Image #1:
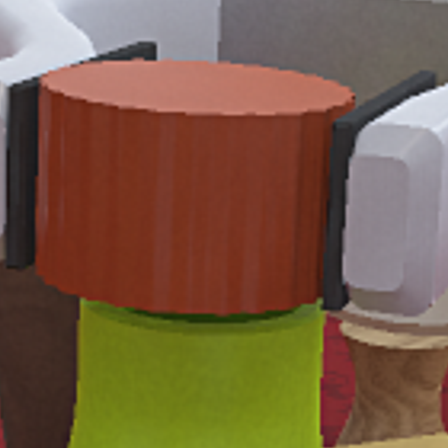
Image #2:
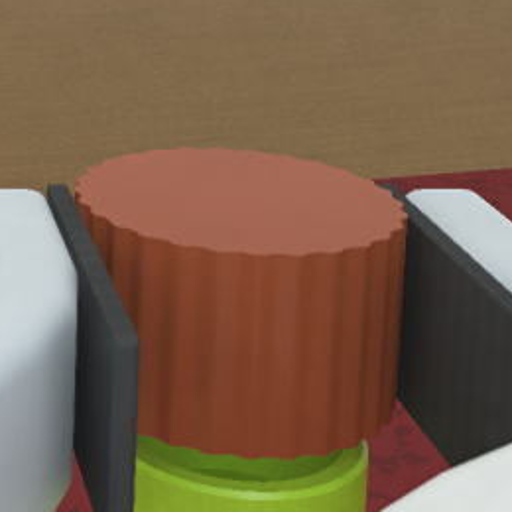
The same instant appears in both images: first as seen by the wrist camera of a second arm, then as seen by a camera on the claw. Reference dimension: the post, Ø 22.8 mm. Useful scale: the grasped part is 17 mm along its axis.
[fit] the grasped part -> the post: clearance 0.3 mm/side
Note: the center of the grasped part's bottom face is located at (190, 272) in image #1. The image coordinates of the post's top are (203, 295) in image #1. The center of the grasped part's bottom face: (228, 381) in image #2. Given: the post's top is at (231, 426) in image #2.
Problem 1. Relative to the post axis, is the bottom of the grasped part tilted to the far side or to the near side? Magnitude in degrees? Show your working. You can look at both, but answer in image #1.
If it were straight, the grasped part would be seen about 75° from end-on
It's seen about 75° from end-on
Its rear end leans 75 - 75 = 0°
Answer: 0 deg
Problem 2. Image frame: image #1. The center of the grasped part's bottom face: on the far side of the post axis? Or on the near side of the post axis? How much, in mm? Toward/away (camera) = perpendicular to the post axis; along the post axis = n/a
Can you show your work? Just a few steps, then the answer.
Image #1: bottom at (190, 272), post at (203, 295)
Image #2: bottom at (228, 381), post at (231, 426)
Let g be the gap along the axis, d the offset away from image #1's camera, and s the offset to the right in image #1
s ≈ -1.3 mm
In image #1 it looks 2.1 mm out along the axis: 0.96 g + 0.27 d = 2.1
In image #2 it looks 3.9 mm out along the axis: 0.9 g - 0.37 d - 0.25 s = 3.9
Solving: g = 2.9 mm, d = -2.6 mm
Answer: near side, 2.6 mm
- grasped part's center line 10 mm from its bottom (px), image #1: (195, 165)
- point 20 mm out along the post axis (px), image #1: (212, 83)
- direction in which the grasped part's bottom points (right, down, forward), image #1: [-0.07, 0.96, 0.27]
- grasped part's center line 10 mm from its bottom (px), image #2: (232, 274)
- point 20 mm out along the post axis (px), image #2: (241, 209)
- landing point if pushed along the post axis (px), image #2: (226, 411)
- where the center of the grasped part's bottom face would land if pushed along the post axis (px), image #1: (189, 302)
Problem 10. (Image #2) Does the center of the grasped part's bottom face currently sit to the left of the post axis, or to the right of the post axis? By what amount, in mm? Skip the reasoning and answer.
left, 0.5 mm
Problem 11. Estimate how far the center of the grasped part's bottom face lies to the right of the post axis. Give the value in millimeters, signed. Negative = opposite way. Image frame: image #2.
-0.5
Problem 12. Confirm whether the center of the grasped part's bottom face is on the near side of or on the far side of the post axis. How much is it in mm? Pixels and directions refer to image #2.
far side, 2.9 mm
